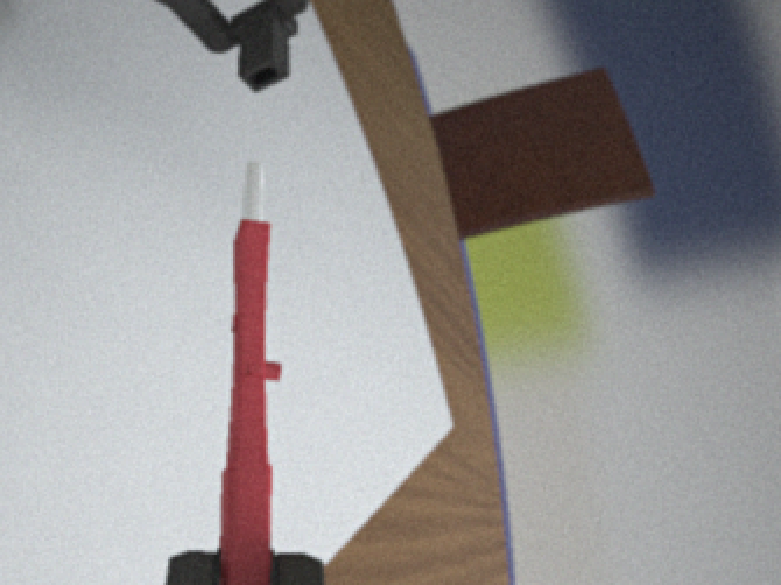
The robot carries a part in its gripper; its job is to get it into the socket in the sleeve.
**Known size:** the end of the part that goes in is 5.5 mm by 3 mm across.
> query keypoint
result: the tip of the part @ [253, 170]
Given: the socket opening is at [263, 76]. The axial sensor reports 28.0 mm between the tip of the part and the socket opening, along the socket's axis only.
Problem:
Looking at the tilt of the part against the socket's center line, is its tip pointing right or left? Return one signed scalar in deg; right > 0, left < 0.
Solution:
0
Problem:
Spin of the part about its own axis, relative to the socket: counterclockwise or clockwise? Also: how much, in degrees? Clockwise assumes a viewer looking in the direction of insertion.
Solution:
Hard to tell from this view: somewhere between 36 degrees counterclockwise and 66 degrees counterclockwise. I'd look again from closer, or from another side.
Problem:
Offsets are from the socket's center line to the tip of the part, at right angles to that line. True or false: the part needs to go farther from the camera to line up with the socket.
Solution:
False
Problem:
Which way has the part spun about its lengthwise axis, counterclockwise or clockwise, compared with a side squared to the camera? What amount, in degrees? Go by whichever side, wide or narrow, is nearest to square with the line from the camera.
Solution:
Can't tell exactly from this view: somewhere between 16 degrees clockwise and 14 degrees counterclockwise. I'd look again from closer, or from another side.
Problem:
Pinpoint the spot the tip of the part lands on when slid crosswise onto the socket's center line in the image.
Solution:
[262, 165]
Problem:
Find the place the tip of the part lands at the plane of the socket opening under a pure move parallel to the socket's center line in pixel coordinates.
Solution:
[255, 81]
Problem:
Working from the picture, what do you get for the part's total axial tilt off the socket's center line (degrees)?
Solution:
0 degrees
